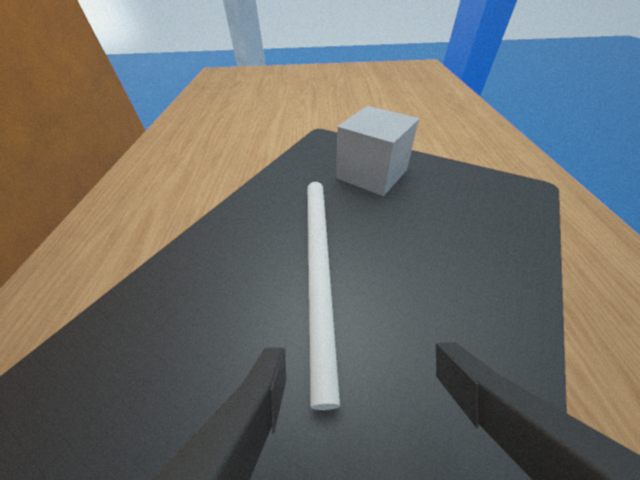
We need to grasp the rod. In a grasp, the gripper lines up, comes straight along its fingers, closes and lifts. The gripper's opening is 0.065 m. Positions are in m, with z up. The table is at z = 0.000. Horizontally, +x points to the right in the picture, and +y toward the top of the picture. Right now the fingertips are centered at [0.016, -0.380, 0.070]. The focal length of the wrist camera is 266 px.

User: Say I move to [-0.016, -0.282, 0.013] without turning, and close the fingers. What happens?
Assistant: It's held firmly, and lifts cleanly.

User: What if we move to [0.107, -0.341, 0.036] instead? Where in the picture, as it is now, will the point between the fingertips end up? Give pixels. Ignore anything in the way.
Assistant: [497, 313]

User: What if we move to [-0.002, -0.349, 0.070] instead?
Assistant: [320, 297]

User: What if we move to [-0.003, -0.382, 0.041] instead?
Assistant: [319, 383]

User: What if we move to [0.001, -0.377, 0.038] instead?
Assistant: [326, 375]

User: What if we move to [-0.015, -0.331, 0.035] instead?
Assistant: [301, 302]

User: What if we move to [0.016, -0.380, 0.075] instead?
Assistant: [361, 357]

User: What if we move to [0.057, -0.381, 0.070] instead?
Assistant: [456, 362]

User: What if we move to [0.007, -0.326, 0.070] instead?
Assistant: [335, 263]
